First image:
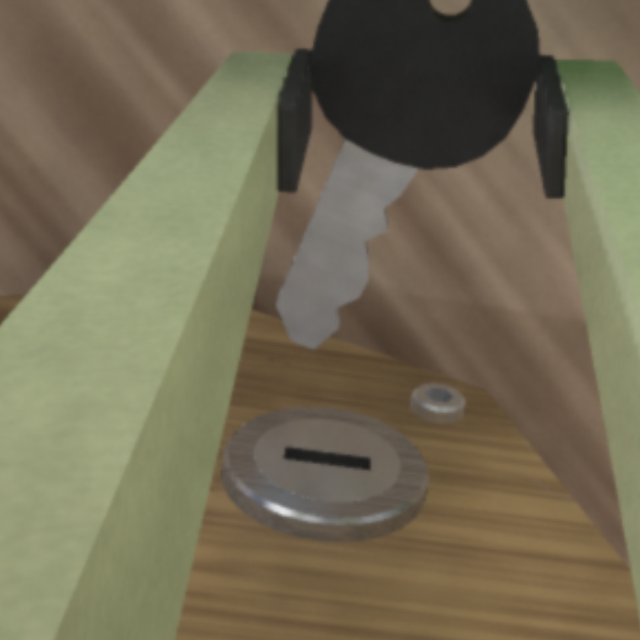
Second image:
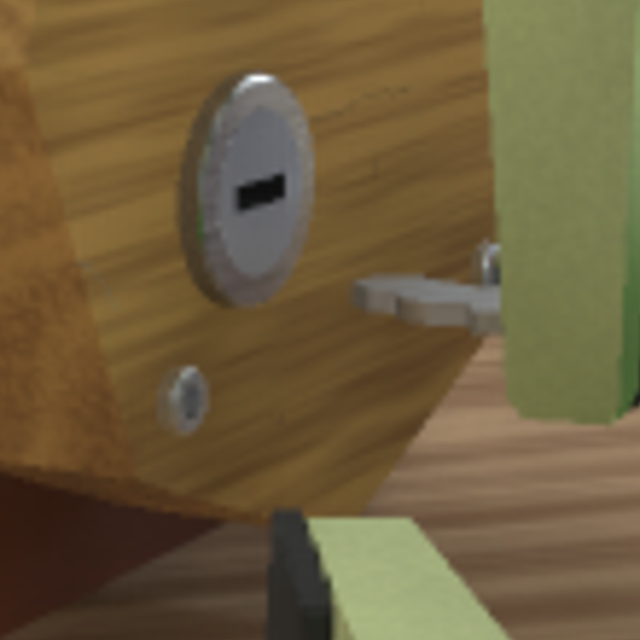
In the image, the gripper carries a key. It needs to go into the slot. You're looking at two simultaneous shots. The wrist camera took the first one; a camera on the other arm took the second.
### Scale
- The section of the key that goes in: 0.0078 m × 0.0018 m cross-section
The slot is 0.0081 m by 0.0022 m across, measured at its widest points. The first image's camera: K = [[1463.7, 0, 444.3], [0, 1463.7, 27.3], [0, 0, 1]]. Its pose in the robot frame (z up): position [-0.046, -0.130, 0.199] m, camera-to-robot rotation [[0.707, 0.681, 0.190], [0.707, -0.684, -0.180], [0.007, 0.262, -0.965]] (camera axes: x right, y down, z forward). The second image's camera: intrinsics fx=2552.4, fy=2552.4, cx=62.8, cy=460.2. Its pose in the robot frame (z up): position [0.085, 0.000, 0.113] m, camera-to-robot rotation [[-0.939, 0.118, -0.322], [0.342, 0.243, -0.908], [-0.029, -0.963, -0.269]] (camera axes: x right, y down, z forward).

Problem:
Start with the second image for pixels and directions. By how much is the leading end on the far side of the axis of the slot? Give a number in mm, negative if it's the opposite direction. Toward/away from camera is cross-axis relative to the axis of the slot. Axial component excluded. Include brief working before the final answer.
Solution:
The second image: leading end at (362,290), slot at (260,192)
The first image: leading end at (303,340), slot at (327,458)
Let g be the gap along the axis, d the offset away from the second image's camera, and s the offset downward in the second image
s ≈ 7.3 mm
In the second image it looks 9.1 mm out along the axis: 0.87 g + 0.49 d - 0.01 s = 9.1
In the first image it looks -4.0 mm across the axis (right is positive): -0.98 d + 0.2 s = -4.0
Solving: g = 7.4 mm, d = 5.6 mm
=> 5.6

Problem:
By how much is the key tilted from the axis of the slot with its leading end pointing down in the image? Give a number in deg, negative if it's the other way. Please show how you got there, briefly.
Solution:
Leading end at (362,290)
10 mm back along its center line: (457,307)
If it were straight, that would be at (473,301)
The difference has a component of 7.0 px down in the image
At about 12.48 px/mm, that's 7.0 / 12.48 = 0.6 mm
Its tail end leans asin(0.6 / 10) = 3° that way, so its leading end points up in the image
=> -3

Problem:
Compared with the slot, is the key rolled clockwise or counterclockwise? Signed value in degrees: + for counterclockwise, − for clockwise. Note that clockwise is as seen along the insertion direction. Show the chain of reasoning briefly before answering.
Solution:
Across its leading end, its midline runs from (362,301) to (362,279)
Matched to the slot, that would run from (362,301) to (362,279)
So it's rolled about 0°
=> 0

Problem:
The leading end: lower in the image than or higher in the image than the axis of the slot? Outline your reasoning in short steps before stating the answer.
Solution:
Leading end at (362,290), slot at (260,192)
Gap along the axis ≈ 7.3 mm
Pushed straight in, it lands at (284,282)
Its miss has a component of 87.6 px down in the image
Scale that way ≈ 12.05 px/mm
Offset = 87.6 / 12.05 = 7.3 mm
=> Lower

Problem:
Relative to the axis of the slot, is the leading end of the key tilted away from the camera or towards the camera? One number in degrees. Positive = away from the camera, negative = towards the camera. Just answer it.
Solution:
13

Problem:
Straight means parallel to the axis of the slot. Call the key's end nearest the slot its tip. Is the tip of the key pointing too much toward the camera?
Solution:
No

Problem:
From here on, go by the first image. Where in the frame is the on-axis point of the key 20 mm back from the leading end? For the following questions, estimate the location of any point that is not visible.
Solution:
(380,161)

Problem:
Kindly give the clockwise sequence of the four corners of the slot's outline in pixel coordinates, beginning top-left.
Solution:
(285,446), (371,458), (370,471), (283,459)

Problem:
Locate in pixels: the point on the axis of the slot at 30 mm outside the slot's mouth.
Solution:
(372,159)

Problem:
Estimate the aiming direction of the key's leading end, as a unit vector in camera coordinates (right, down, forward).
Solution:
[-0.38, 0.89, 0.23]

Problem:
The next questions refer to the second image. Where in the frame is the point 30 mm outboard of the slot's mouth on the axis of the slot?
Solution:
(605,220)

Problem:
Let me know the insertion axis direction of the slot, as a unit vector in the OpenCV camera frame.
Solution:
[-0.83, -0.13, 0.54]

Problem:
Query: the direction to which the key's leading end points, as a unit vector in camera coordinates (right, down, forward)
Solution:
[-0.67, -0.19, 0.72]

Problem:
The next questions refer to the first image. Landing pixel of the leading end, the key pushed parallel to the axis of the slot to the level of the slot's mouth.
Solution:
(293,407)
